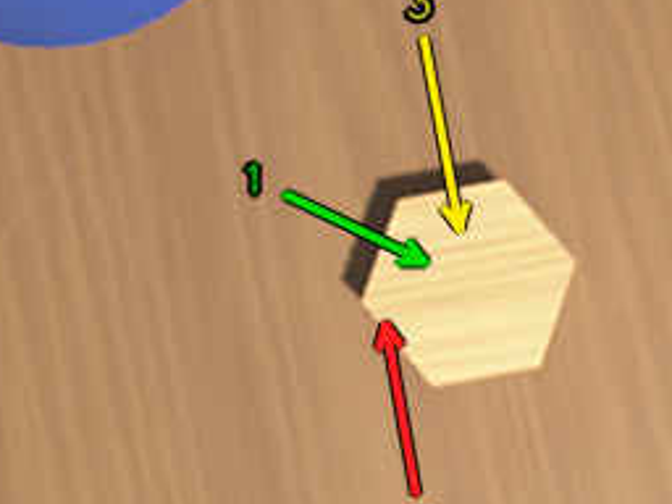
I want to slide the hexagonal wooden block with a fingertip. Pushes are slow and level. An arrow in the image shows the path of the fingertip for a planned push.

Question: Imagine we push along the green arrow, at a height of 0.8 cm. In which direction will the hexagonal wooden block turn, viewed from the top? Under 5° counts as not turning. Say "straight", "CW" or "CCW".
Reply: straight
